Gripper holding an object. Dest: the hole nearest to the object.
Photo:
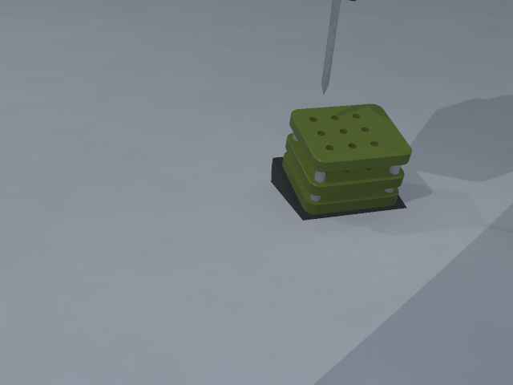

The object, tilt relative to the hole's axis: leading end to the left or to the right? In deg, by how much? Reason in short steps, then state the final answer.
Leading end at [323, 93]
30 mm back along its center line: [331, 38]
If it were straight, that would be at [334, 39]
The difference has a component of 3.5 px to the left
At about 2.16 px/mm, that's 3.5 / 2.16 = 1.6 mm
Its rear end leans asin(1.6 / 30) = 3° that way, so its leading end points to the right
=> 3° right

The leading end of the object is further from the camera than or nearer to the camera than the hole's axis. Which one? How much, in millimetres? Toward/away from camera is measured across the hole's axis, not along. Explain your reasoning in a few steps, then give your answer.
Leading end at [323, 93], hole at [313, 119]
Gap along the axis ≈ 16.1 mm
Pushed straight in, it lands at [318, 120]
Its miss has a component of 0.5 px nearer to the camera
Scale that way ≈ 1.1 px/mm
Offset = 0.5 / 1.1 = 0.5 mm
=> 0.5 mm nearer

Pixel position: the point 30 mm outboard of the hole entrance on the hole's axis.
[323, 67]

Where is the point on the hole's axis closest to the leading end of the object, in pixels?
[318, 92]
